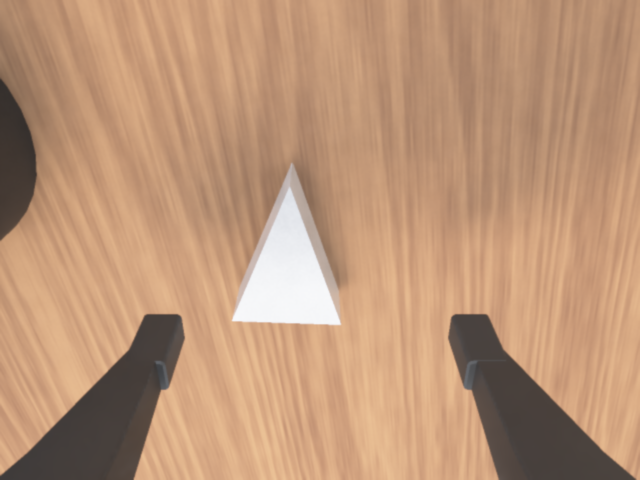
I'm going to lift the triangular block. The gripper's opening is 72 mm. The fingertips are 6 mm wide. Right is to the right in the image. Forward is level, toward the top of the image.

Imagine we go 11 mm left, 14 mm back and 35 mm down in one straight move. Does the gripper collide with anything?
No.
